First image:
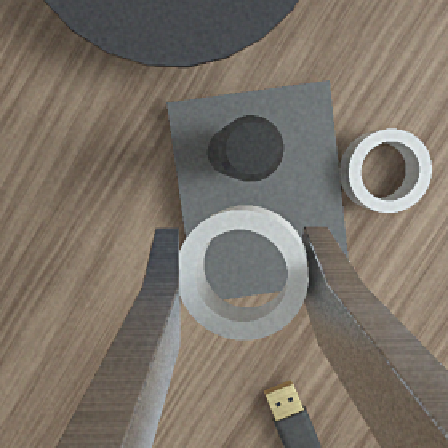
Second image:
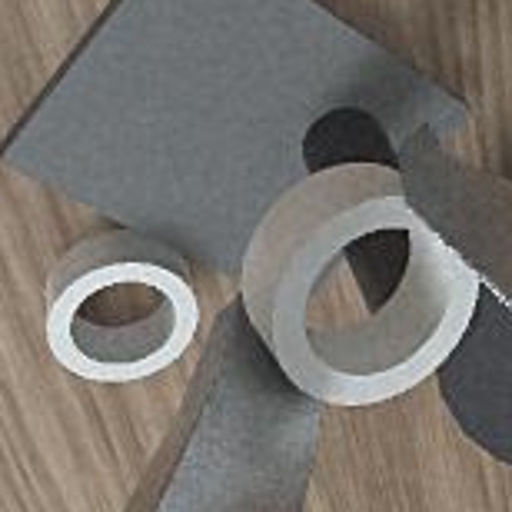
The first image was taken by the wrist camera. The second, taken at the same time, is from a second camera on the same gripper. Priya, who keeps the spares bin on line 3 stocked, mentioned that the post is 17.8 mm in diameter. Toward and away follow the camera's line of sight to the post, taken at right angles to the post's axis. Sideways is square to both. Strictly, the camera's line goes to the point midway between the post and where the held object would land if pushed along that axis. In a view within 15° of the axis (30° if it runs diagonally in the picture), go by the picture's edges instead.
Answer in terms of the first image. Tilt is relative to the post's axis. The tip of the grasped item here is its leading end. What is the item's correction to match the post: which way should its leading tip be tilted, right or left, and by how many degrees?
Left, 13 degrees

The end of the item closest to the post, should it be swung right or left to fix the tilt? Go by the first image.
It should be swung left.

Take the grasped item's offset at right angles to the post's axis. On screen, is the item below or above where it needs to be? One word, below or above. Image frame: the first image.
below

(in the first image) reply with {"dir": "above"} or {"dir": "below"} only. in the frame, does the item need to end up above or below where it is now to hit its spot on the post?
{"dir": "above"}
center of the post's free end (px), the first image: (251, 148)
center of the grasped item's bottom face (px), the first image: (245, 265)
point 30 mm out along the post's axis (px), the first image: (270, 145)
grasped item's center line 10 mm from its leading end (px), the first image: (241, 274)
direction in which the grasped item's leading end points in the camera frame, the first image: [0.20, -0.12, 0.97]
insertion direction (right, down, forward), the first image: [-0.02, -0.12, 0.99]
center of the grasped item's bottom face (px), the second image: (342, 262)
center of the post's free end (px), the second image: (434, 327)
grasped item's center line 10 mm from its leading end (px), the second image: (372, 294)
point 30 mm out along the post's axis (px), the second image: (503, 465)
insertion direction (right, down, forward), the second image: [-0.27, -0.43, 0.86]
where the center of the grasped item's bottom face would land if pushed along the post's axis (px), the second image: (327, 226)
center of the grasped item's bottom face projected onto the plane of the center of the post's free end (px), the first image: (241, 259)

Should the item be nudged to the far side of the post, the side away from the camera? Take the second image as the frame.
Yes

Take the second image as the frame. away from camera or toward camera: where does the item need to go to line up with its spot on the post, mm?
away from camera, 28.7 mm
